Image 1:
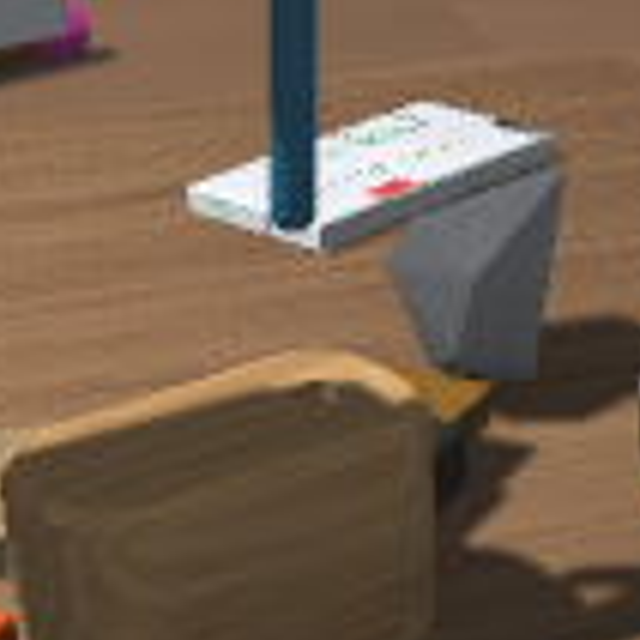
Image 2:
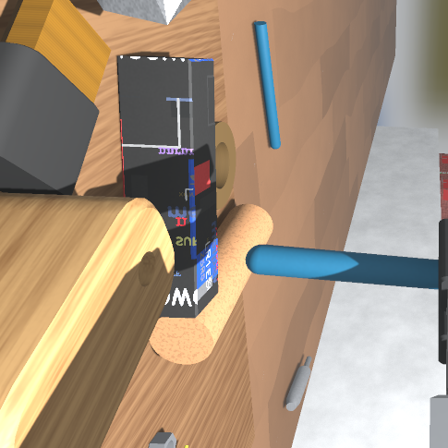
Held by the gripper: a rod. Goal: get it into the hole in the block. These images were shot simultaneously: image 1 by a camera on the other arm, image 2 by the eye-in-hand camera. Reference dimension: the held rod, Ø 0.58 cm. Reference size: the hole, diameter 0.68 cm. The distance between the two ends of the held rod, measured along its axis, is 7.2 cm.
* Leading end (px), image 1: (293, 231)
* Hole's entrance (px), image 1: (318, 391)
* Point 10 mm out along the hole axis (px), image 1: (315, 316)
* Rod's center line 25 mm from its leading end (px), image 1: (293, 35)
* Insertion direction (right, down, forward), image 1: [0.07, 0.86, 0.50]
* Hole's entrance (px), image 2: (147, 268)
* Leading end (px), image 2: (246, 257)
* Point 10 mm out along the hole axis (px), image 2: (199, 270)
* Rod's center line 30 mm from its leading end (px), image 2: (401, 271)
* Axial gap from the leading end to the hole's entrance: 19.7 mm
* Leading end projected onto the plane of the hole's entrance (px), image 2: (141, 254)
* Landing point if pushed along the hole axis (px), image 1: (300, 379)
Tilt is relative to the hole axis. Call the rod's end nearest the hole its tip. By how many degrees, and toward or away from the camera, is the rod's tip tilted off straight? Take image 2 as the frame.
3.7 degrees, toward the camera.
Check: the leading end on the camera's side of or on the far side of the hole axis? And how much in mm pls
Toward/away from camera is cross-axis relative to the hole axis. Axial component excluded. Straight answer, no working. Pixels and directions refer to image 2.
Camera's side, 3.1 mm
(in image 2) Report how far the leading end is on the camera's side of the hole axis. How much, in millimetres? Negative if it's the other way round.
3.1
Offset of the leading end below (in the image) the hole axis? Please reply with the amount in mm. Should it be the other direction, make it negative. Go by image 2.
-2.7
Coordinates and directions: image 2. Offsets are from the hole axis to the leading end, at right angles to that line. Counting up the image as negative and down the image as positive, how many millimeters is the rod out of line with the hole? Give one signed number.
-2.7 mm
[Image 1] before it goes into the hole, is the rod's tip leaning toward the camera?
no
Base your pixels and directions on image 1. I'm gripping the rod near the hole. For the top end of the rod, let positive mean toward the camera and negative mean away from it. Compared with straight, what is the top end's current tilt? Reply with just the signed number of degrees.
4.0
